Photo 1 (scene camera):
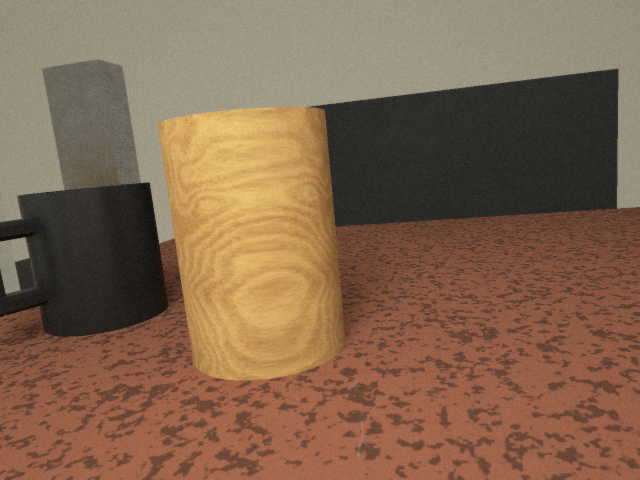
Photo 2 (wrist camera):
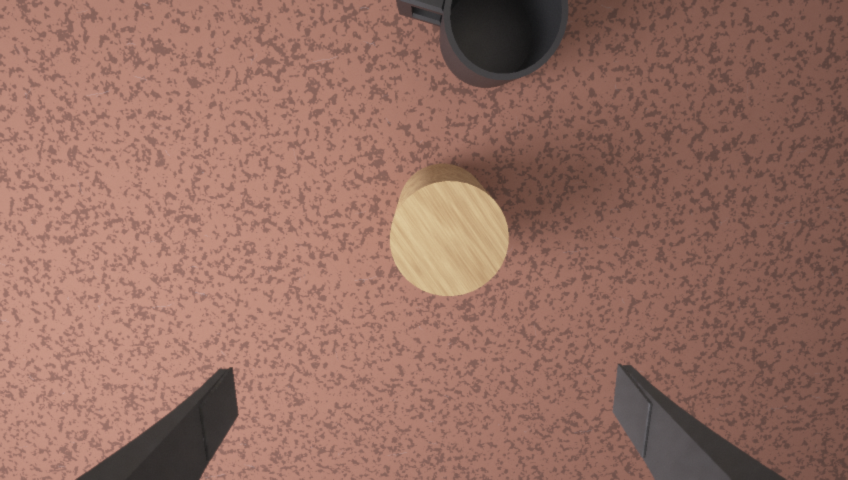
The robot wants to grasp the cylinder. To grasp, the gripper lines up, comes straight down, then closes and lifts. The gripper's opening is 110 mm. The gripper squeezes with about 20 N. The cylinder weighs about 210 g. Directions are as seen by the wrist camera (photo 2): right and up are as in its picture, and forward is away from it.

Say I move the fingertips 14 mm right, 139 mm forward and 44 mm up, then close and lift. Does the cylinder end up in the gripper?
Yes
